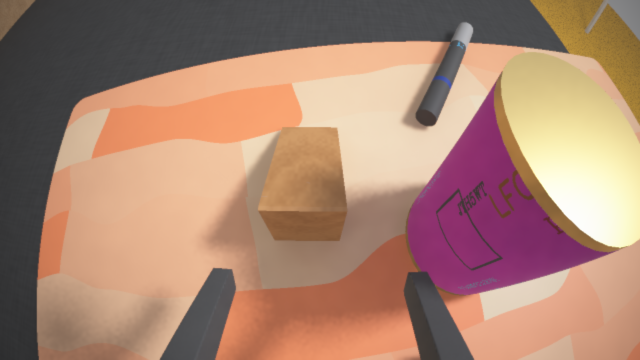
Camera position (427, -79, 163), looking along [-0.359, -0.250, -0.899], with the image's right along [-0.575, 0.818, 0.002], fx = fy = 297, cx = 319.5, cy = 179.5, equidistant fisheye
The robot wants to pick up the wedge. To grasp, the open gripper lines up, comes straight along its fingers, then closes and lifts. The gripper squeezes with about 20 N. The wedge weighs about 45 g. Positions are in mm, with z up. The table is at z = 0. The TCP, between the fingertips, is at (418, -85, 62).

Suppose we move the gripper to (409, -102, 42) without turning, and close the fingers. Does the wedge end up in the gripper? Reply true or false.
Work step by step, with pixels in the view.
Open fingertips: (230, 242) and (369, 246)
Their height above the table: 42 mm
Way in: clear.
Between the pads: nothing. They close 12 mm short of it.
Answer: false
